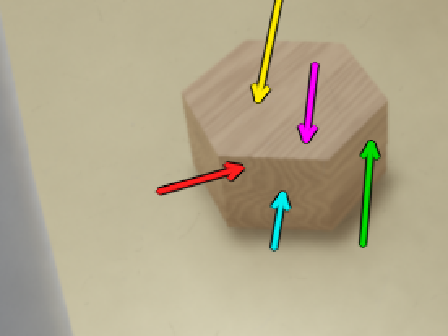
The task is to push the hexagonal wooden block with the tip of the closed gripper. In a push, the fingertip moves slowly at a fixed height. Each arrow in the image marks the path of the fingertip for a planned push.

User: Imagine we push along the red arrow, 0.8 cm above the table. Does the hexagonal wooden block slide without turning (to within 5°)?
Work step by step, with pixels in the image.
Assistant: The push goes from [159, 191] to [241, 167].
In the image, it goes mostly right.
The center of mass is at [287, 132]. Projected to the push's height, it's at [288, 154].
The push's line passes through the center of mass.
Pushing right, through the center of mass, slides it with almost no turn.
Answer: Yes
